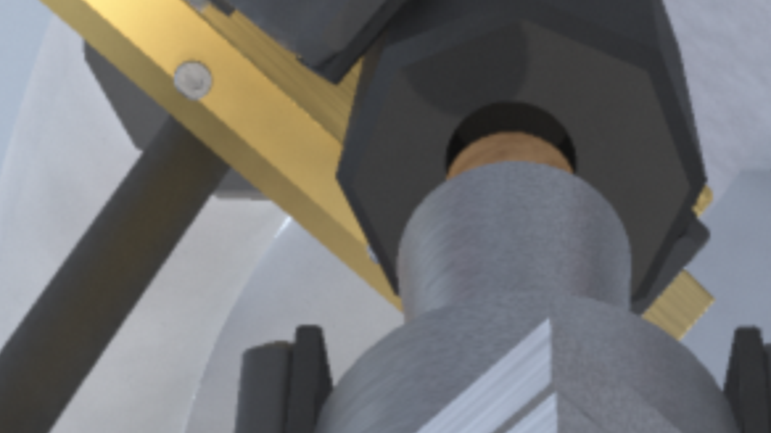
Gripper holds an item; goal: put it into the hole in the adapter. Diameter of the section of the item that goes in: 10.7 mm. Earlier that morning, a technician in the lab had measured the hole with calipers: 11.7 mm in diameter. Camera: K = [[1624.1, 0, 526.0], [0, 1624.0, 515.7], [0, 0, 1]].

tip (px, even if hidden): (510, 191)
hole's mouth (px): (510, 164)
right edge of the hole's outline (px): (576, 166)
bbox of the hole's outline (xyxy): [445, 101, 576, 224]
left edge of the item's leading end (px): (448, 190)
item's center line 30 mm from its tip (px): (520, 390)
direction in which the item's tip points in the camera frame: [-0.03, -0.61, 0.79]
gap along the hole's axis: 10.8 mm

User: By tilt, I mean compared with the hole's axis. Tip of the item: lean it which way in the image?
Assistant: Right

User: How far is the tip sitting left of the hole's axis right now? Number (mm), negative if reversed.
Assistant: 0.0

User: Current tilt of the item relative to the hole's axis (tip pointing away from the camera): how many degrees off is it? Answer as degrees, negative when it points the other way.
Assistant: -2

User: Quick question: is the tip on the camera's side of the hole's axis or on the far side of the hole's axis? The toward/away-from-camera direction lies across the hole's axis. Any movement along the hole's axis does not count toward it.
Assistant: camera's side

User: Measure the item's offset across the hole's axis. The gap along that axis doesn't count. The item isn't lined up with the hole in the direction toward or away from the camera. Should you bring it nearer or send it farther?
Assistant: Farther
